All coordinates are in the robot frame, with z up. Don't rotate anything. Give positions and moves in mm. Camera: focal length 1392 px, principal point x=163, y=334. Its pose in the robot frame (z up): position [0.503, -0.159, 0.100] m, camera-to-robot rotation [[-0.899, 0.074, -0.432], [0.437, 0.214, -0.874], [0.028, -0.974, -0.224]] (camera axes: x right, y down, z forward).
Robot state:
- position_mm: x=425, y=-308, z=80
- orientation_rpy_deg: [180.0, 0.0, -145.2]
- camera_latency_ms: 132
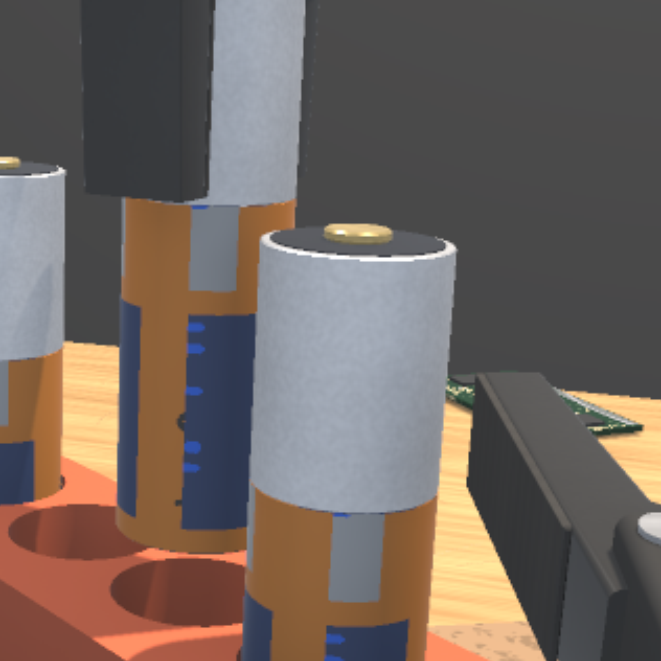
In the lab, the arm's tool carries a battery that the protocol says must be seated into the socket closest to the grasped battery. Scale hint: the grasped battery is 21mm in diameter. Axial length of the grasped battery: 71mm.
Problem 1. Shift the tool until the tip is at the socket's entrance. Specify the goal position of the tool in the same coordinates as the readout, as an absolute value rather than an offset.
x=425, y=-308, z=71
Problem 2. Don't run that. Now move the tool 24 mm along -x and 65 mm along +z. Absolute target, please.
x=401, y=-308, z=145
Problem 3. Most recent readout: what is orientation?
[180.0, 0.0, -145.2]
